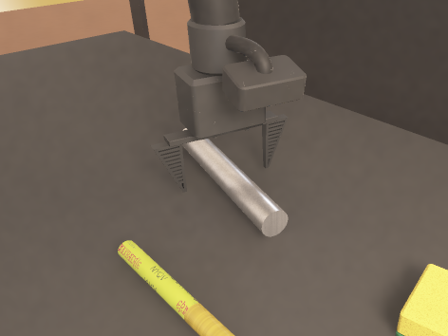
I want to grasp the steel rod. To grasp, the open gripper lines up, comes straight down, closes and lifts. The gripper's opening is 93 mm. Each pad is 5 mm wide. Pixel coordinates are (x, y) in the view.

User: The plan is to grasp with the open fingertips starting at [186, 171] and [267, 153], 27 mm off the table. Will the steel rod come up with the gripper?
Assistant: No.
